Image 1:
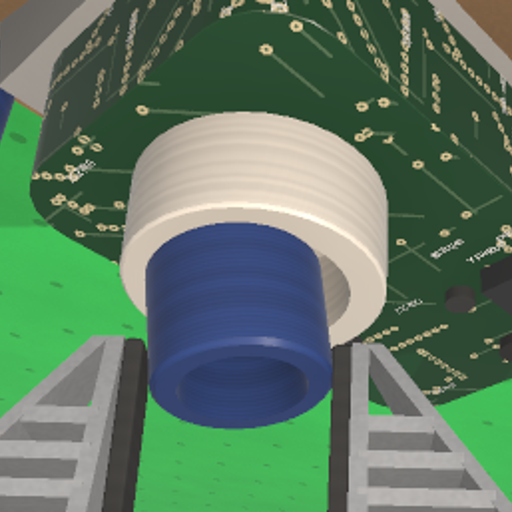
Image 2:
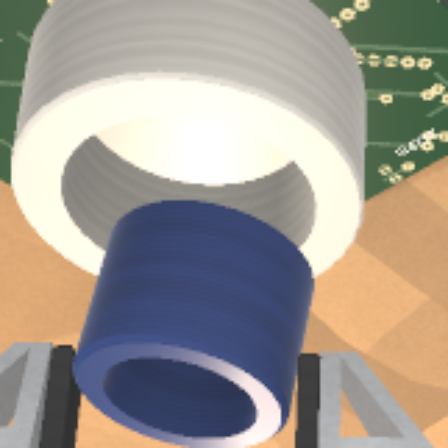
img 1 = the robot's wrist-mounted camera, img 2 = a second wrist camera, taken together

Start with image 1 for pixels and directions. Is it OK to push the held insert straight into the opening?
Not yet. Swing the held insert's rear end 8 deg to the left, pivoting on its leading end. Move the held insert 2.6 mm to the right and 6.2 mm further from the camera. Then guide it straight in.
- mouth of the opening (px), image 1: (254, 291)
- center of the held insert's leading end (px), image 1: (234, 277)
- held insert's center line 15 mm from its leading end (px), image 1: (243, 387)
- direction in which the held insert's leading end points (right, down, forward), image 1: [-0.13, -0.91, 0.39]
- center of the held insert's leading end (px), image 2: (212, 269)
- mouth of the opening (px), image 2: (190, 205)
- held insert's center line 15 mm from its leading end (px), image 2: (180, 397)
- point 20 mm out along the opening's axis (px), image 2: (174, 387)
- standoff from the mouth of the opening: 2.6 mm
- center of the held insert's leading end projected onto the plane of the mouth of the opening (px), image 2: (213, 248)
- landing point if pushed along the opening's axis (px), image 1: (235, 260)
